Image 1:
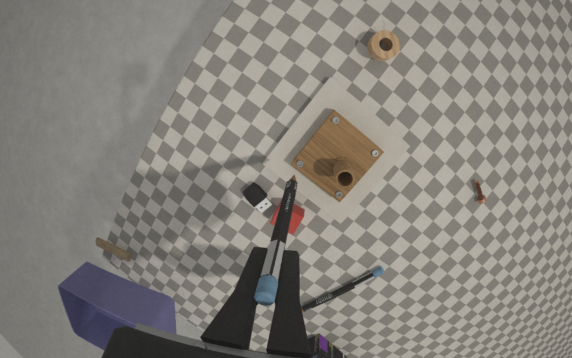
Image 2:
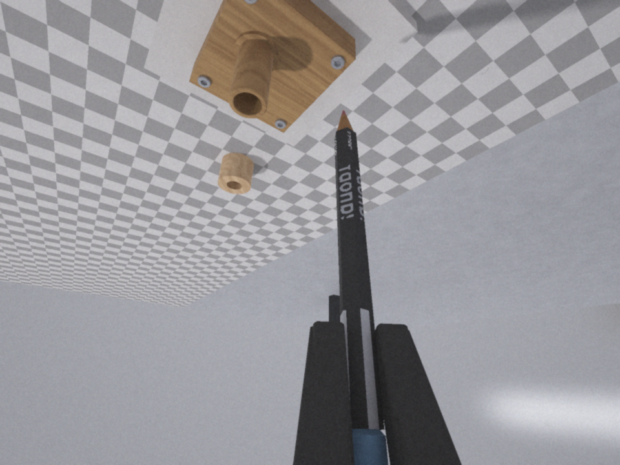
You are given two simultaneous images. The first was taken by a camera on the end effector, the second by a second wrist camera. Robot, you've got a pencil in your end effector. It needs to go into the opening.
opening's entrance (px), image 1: x=345, y=179
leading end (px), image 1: x=294, y=175
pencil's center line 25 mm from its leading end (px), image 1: x=290, y=191
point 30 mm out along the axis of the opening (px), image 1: x=348, y=193
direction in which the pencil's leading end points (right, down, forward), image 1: [0.13, -0.44, 0.89]
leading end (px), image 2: x=343, y=111
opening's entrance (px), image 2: x=247, y=104
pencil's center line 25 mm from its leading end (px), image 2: x=346, y=156
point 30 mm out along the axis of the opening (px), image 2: x=237, y=169
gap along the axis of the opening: 0.2 mm
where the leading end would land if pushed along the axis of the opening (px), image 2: x=343, y=110
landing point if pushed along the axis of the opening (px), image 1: x=294, y=175
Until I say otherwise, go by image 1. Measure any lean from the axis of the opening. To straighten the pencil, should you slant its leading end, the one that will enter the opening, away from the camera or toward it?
away
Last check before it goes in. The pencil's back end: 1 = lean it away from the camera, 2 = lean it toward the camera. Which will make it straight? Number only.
2
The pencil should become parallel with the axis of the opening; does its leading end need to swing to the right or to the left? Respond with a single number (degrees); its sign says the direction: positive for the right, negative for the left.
-1
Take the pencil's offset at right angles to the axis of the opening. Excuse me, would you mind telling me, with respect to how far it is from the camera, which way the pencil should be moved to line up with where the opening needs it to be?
Farther from the camera
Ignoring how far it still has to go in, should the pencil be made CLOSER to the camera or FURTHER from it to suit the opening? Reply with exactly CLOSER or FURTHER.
FURTHER
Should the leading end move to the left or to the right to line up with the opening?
right
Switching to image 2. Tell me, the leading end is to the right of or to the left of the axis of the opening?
right
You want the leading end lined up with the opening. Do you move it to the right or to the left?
left
